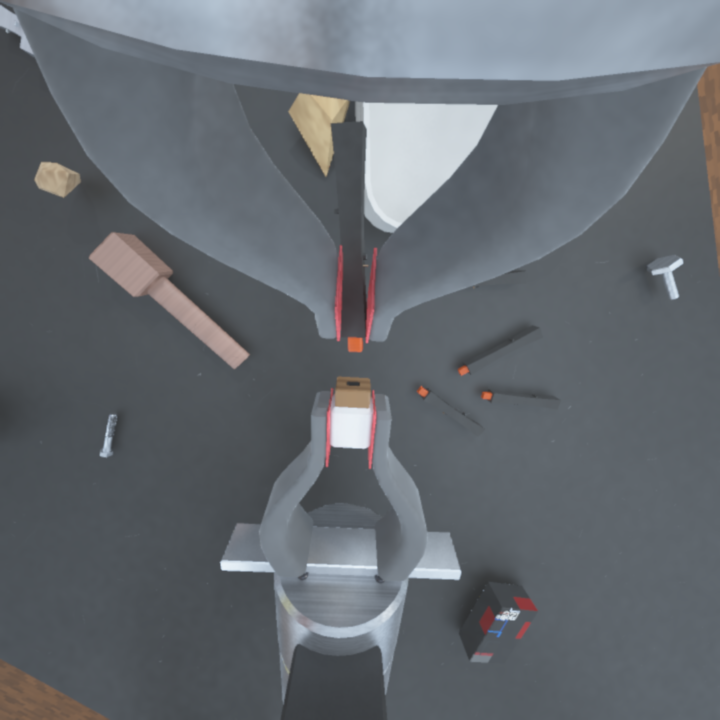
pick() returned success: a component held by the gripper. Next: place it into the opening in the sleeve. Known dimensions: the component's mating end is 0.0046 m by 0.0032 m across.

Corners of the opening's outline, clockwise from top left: (346, 381), (360, 381), (360, 386), (346, 385)
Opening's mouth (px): (353, 383)

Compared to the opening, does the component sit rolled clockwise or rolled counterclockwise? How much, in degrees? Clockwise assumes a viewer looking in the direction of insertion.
Can't tell exactly from this view: somewhere between 14° clockwise and 20° counterclockwise. A closer look or another angle would help.
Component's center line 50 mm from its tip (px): (350, 174)

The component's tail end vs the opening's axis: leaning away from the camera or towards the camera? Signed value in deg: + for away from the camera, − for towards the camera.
-1
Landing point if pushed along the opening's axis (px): (353, 388)
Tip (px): (355, 349)

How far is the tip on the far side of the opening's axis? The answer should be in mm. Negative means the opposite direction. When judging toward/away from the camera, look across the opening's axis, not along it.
-3.4

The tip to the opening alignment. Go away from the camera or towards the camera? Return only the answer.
Away
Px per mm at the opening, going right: 2.8

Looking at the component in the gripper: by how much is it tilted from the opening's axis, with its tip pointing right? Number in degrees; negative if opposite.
5

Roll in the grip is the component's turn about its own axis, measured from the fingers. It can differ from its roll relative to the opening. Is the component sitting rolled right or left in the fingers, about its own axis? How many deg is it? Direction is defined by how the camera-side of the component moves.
Hard to tell from this view: somewhere between 32° left and 3° right. I'd look again from closer, or from another side.
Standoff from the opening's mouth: 14.3 mm
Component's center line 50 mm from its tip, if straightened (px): (366, 175)

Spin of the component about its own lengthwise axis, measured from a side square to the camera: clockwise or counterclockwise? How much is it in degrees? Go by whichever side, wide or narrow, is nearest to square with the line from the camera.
Unclear from this view: probably between 18° clockwise and 16° counterclockwise. A closer look or another angle would help.
